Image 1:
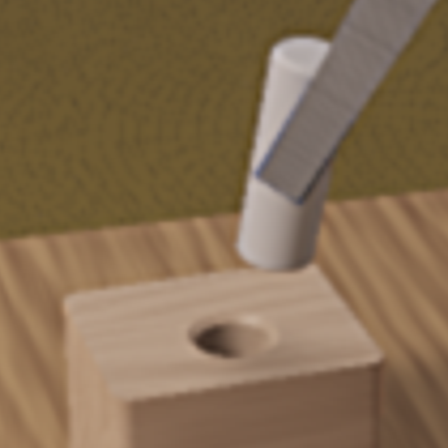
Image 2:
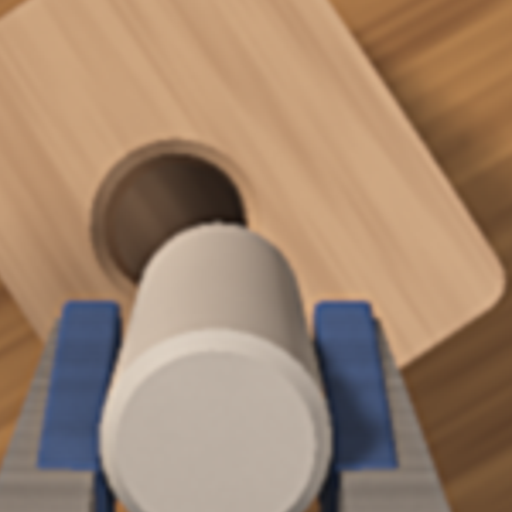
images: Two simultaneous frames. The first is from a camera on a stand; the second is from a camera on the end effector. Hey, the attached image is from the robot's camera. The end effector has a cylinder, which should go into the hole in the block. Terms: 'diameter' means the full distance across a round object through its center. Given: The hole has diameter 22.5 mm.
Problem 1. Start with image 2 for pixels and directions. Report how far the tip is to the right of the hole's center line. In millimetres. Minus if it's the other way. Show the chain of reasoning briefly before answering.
Tip at [219, 302], hole at [175, 224]
Gap along the axis ≈ 23.6 mm
Pushed straight in, it lands at [219, 297]
Its miss has a component of 43.9 px right
Scale that way ≈ 6.54 px/mm
Offset = 43.9 / 6.54 = 6.7 mm
Answer: 6.7

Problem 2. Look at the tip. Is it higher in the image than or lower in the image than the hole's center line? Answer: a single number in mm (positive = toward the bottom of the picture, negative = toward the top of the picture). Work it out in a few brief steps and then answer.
Tip at [219, 302], hole at [175, 224]
Gap along the axis ≈ 23.6 mm
Pushed straight in, it lands at [219, 297]
Its miss has a component of 72.4 px toward the bottom of the picture
Scale that way ≈ 6.54 px/mm
Offset = 72.4 / 6.54 = 11.1 mm
Answer: 11.1

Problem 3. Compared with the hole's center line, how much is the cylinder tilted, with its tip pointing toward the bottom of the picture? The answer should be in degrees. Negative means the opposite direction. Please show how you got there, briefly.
Tip at [219, 302]
50 mm back along its center line: [216, 403]
If it were straight, that would be at [220, 316]
The difference has a component of 87.1 px toward the bottom of the picture
At about 9.61 px/mm, that's 87.1 / 9.61 = 9.1 mm
Its tail end leans asin(9.1 / 50) = 10° that way, so its tip points toward the top of the picture
Answer: -10
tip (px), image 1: [275, 256]
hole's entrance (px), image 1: [232, 335]
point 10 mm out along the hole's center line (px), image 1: [232, 304]
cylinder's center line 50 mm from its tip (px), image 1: [304, 101]
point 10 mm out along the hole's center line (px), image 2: [173, 223]
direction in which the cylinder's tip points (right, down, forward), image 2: [0.01, -0.19, 0.98]
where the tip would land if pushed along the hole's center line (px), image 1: [276, 329]

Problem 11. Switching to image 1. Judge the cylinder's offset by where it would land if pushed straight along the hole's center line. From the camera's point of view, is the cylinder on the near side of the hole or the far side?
The far side.

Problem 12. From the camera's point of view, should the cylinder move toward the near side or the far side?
Toward the near side.

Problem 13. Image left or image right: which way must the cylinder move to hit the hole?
Image left

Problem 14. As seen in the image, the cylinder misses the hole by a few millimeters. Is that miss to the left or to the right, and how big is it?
To the right, 12.5 mm

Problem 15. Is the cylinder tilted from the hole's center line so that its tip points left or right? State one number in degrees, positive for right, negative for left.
-10
